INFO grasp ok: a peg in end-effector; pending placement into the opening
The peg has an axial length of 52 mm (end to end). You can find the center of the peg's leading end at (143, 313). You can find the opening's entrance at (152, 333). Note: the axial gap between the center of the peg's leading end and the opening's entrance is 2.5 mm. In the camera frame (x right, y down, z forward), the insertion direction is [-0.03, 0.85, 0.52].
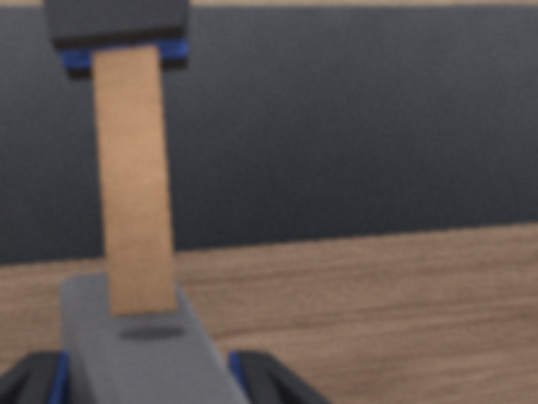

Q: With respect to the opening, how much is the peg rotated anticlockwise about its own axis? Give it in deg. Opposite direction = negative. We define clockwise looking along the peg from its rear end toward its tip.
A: -17
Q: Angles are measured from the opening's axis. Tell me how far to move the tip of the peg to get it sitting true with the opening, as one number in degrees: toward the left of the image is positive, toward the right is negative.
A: 6°
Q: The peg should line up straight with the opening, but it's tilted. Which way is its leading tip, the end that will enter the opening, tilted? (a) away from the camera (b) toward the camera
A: b
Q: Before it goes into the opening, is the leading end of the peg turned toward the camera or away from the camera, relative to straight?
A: toward
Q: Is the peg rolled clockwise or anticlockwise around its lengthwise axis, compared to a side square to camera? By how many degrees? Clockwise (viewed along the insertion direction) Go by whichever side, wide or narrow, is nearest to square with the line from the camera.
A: clockwise, 5°
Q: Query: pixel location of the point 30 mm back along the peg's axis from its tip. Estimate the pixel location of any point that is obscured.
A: (126, 73)
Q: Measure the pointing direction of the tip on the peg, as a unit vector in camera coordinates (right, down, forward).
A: [0.07, 1.00, -0.01]
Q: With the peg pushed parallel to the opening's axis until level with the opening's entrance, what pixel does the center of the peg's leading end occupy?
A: (142, 331)
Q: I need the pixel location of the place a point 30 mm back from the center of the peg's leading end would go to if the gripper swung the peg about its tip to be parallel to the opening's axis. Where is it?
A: (150, 60)
